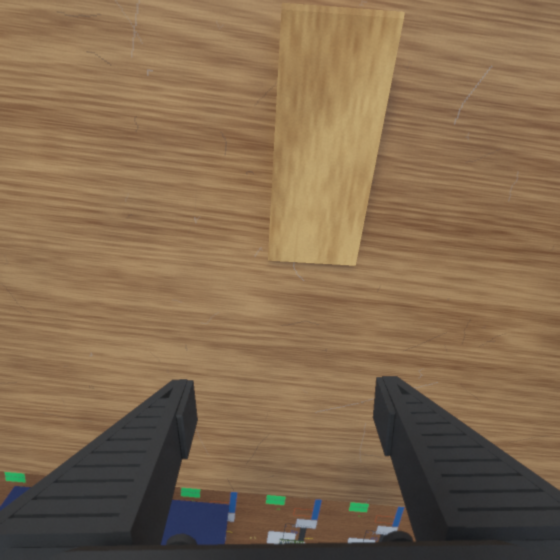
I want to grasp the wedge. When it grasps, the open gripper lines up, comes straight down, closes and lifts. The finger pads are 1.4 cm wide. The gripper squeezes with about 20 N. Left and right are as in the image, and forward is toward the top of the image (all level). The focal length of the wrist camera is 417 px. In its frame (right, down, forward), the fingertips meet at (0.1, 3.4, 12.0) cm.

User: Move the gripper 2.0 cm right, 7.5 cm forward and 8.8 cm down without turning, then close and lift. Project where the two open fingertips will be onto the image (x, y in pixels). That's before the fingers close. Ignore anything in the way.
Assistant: (268, 117) and (391, 115)

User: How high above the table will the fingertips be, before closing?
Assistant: 0.9 cm

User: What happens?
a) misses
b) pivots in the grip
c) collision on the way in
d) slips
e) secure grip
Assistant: e

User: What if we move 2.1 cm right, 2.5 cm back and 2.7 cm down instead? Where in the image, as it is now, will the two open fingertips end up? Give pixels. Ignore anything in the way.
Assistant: (272, 409) and (410, 407)

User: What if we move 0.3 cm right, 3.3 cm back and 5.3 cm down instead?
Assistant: (230, 383) and (347, 381)

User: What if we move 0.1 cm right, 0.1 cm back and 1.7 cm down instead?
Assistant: (209, 369) and (365, 366)
